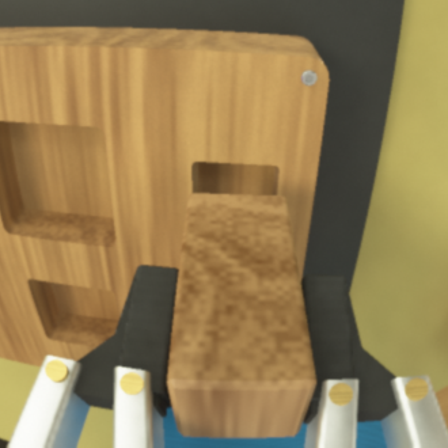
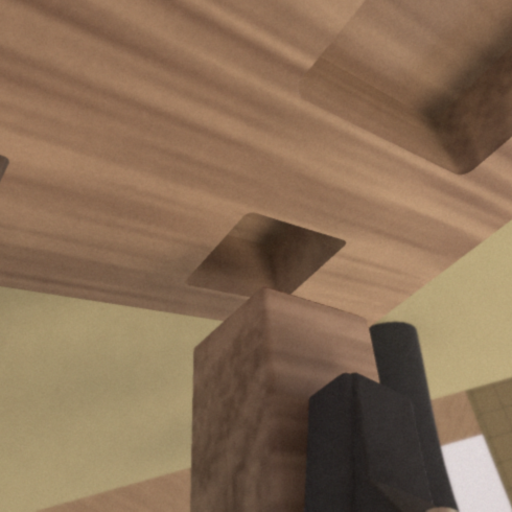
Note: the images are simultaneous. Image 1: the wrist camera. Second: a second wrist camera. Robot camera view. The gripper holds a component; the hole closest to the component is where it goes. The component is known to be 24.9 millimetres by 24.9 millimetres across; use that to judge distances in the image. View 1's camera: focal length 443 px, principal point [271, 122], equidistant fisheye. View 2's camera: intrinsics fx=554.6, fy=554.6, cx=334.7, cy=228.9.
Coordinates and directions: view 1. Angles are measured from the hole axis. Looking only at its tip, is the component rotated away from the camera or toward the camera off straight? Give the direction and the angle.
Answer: Toward the camera, 6°
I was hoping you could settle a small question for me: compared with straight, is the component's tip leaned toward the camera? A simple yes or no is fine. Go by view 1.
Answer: Yes
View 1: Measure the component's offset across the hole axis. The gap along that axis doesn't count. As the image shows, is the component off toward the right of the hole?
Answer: Yes
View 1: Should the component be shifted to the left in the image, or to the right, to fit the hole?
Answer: It should be shifted to the left.
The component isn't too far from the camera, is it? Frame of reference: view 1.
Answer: No, it isn't.
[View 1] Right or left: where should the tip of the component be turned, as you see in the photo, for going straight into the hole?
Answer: right
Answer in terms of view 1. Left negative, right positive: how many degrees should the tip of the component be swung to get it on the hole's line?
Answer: 2°
